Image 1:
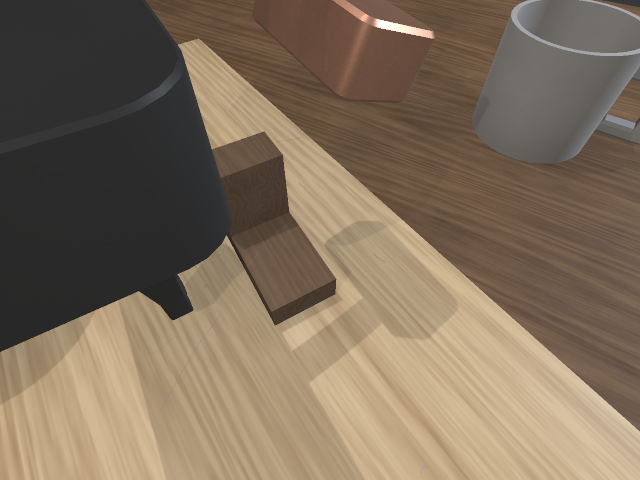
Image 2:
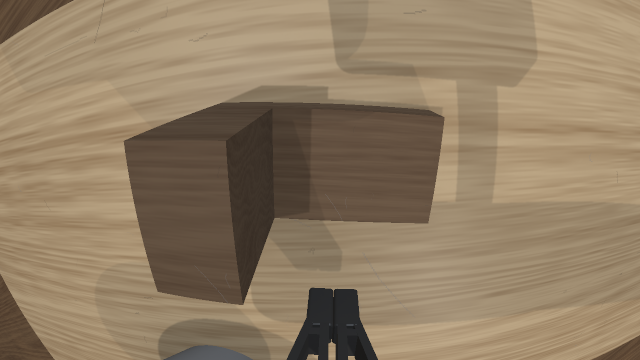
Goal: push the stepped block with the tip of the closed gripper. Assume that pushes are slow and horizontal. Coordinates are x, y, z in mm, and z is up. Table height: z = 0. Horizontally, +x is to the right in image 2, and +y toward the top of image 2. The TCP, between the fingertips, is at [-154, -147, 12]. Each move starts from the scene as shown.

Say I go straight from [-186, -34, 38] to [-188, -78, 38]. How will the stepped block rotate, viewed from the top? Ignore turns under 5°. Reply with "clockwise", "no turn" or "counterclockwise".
counterclockwise

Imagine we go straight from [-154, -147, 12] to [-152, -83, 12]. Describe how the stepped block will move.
It slides, and turns counterclockwise by about 40° (seen from above).

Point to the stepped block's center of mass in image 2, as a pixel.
[283, 171]

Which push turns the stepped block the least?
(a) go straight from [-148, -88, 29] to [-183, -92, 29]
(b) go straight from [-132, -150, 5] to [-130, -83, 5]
(a)

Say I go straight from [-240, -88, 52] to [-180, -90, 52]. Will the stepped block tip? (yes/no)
no

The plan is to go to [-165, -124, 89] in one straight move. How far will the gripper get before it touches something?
All the way

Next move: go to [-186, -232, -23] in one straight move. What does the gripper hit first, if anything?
The table

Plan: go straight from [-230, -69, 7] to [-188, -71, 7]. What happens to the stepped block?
It slides, and turns clockwise by about 15° (seen from above).

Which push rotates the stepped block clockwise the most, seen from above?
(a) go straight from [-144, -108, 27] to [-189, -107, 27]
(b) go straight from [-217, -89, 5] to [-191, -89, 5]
(a)

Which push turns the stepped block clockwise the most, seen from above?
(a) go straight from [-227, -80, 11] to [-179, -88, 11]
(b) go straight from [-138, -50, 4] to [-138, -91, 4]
(b)

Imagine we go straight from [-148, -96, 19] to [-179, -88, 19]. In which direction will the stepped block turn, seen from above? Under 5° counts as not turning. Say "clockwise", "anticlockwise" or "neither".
neither

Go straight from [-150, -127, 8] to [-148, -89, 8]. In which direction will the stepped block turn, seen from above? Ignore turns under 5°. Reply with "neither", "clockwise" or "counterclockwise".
counterclockwise

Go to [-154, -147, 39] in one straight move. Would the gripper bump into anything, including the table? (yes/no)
no
